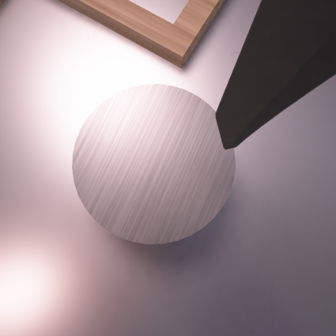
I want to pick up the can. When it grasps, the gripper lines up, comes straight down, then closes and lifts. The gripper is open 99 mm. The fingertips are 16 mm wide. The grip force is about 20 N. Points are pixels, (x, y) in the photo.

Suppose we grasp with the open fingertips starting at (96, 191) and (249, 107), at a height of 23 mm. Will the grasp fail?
Yes.
